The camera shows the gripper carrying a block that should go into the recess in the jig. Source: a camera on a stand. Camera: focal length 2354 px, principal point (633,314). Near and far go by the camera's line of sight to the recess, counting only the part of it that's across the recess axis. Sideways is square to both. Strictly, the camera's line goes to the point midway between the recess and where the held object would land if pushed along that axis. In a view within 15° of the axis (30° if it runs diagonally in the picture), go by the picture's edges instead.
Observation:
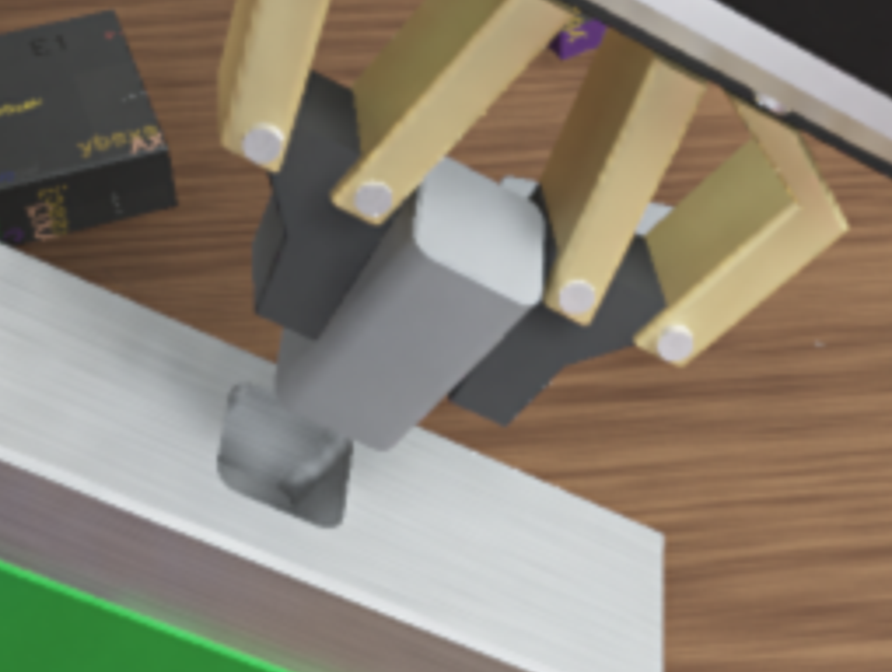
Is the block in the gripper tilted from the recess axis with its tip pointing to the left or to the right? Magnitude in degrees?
left, 1°
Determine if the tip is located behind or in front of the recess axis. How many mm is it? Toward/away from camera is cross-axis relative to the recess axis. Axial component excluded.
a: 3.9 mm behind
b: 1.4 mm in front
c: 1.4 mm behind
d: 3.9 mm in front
a
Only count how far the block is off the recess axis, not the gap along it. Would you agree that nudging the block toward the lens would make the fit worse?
No
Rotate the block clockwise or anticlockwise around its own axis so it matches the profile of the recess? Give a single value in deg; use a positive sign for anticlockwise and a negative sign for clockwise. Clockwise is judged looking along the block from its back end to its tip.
0
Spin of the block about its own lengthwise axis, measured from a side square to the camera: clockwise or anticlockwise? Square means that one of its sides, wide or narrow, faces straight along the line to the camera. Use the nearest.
anticlockwise
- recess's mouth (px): (286,455)
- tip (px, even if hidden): (338,380)
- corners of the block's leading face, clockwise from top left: (288,306), (400,359), (389,456), (272,402)
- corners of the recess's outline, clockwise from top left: (232,374), (355,428), (341,536), (212,483)
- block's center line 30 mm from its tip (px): (461,249)
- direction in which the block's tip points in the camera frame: [-0.59, 0.56, 0.58]
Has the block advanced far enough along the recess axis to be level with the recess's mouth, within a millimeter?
no
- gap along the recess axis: 12.9 mm
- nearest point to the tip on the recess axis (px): (332,402)
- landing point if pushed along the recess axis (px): (292,433)
